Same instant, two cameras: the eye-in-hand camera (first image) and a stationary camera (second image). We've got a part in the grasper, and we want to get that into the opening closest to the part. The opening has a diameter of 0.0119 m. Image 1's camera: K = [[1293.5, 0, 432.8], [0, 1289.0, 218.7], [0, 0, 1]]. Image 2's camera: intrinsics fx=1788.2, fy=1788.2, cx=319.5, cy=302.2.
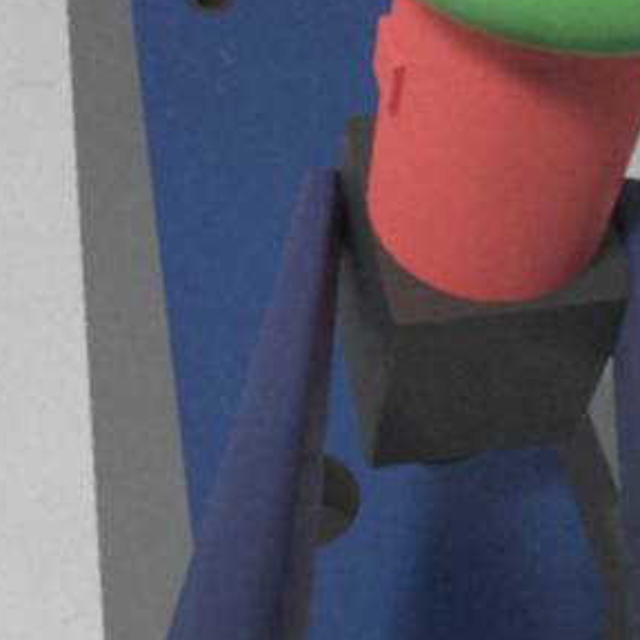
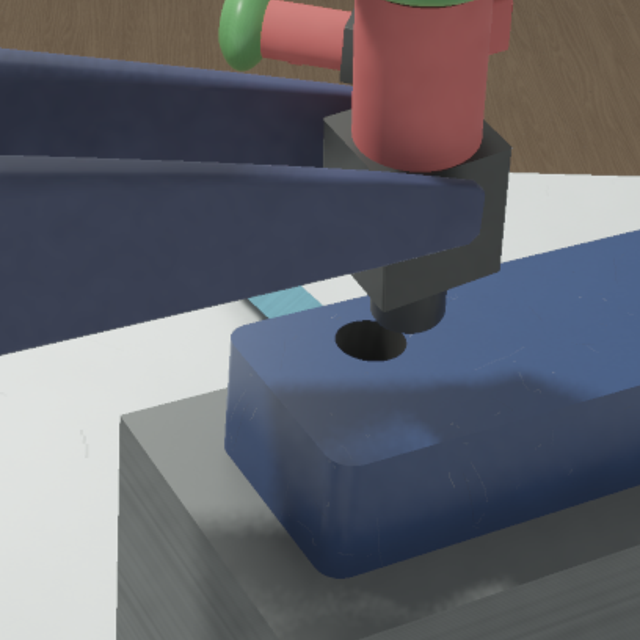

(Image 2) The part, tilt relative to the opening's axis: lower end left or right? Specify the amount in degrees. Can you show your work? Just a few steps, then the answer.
Lower end at (407, 310)
50 mm back along its center line: (422, 31)
If it were straight, that would be at (444, 10)
The difference has a component of 20.0 px left
At about 7.32 px/mm, that's 20.0 / 7.32 = 2.7 mm
Its rear end leans asin(2.7 / 50) = 3° that way, so its lower end points right
Answer: 3° right
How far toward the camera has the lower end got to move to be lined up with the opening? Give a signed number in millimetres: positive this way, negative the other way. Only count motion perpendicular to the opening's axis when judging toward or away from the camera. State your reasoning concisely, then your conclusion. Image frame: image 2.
Image 2: lower end at (407, 310), opening at (370, 340)
Image 1: lower end at (433, 414), opening at (304, 498)
Let g be the gap along the axis, d the offset away from image 2's camera, and s the offset to the right in image 2
s ≈ 5.2 mm
In image 2 it looks 5.3 mm out along the axis: 0.82 g + 0.57 d - 0.01 s = 5.3
In image 1 it looks 13.1 mm across the axis (right is positive): -0.87 d + 0.5 s = 13.1
Solving: g = 14.9 mm, d = -12.1 mm
Answer: -12.1
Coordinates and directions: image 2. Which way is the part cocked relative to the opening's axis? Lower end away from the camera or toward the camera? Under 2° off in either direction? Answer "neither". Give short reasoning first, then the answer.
Lower end at (407, 310)
50 mm back along its center line: (422, 31)
If it were straight, that would be at (444, 10)
The difference has a component of 19.9 px toward the camera
At about 3.04 px/mm, that's 19.9 / 3.04 = 6.5 mm
Its rear end leans asin(6.5 / 50) = 7° that way, so its lower end points away from the camera
Answer: away
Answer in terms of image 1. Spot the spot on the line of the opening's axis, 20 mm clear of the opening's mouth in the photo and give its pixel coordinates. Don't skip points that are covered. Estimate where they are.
(294, 385)
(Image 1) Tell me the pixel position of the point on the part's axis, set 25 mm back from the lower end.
(471, 265)
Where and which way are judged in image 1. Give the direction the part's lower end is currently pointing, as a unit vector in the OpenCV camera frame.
[-0.12, 0.61, 0.78]
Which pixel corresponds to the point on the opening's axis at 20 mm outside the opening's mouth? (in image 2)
(382, 236)
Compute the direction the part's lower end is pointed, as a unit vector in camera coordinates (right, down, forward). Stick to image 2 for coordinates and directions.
[-0.01, 0.76, 0.65]
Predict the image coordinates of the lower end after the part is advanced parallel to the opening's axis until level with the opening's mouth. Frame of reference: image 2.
(398, 387)
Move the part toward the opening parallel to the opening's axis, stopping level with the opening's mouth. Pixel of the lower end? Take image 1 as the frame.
(430, 496)
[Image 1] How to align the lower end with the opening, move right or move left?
left
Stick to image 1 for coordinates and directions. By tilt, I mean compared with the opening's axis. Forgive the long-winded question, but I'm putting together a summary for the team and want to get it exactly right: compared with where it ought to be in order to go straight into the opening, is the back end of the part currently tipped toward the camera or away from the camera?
Toward
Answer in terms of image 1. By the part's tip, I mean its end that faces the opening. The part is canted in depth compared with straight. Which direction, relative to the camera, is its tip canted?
Away from the camera
